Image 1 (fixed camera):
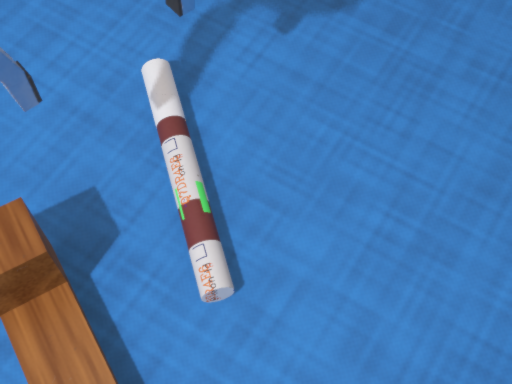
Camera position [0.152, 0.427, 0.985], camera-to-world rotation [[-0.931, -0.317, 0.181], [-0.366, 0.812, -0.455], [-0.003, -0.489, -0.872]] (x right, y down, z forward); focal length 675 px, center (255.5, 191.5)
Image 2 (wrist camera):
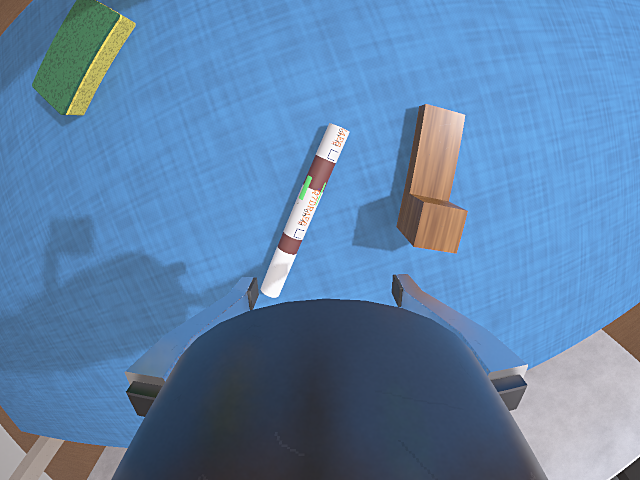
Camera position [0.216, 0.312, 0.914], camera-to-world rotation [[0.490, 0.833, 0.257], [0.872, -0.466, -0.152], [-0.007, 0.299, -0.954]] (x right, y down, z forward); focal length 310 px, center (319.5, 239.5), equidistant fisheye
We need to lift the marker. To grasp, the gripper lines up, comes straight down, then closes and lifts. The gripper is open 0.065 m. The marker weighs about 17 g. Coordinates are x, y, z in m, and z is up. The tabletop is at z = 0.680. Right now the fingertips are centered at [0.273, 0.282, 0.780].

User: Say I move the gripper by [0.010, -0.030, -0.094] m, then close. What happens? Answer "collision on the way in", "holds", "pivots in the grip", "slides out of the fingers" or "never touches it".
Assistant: holds

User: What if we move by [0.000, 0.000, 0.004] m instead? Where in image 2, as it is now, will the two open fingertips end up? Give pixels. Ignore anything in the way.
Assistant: [256, 288] and [393, 286]

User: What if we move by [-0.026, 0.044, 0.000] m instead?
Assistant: [309, 195] and [451, 194]

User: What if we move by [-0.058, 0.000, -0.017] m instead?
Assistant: [205, 179] and [333, 173]

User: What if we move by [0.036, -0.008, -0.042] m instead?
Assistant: [290, 306] and [389, 303]
